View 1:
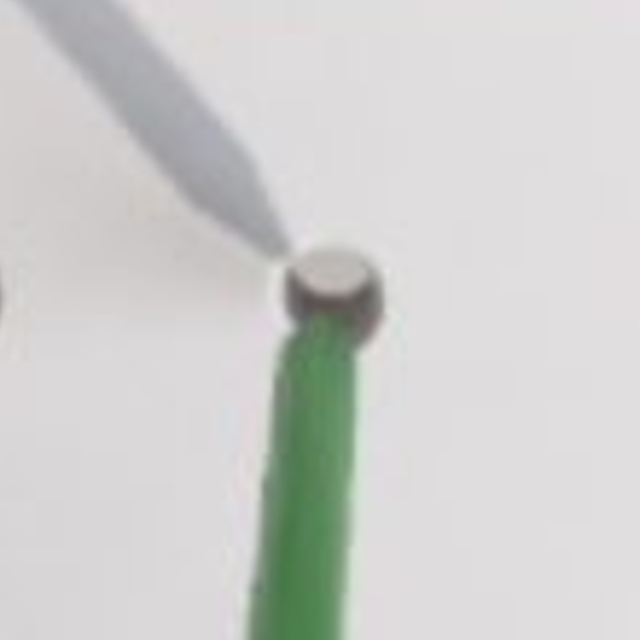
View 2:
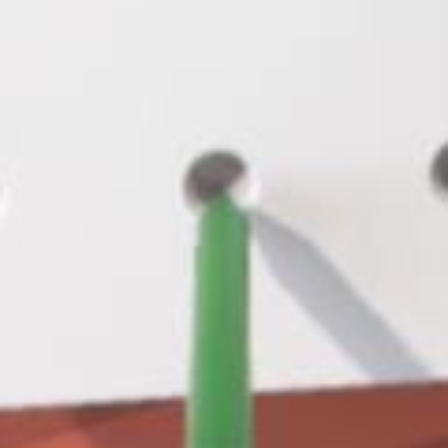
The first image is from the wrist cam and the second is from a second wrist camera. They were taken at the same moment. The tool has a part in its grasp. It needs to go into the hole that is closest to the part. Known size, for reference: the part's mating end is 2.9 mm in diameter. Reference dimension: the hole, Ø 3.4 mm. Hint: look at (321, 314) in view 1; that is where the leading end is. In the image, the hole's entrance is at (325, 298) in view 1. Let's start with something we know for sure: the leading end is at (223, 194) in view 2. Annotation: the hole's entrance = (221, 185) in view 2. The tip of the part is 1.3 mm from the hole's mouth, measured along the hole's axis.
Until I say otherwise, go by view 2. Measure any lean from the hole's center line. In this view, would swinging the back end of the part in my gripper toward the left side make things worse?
Yes
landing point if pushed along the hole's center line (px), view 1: (323, 299)
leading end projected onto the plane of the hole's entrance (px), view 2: (222, 184)
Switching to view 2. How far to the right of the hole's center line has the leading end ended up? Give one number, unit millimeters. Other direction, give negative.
0
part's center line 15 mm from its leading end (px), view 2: (221, 324)
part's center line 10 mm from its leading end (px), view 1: (311, 437)
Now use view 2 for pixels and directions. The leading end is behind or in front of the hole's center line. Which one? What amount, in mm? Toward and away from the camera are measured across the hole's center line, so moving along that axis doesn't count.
0 mm
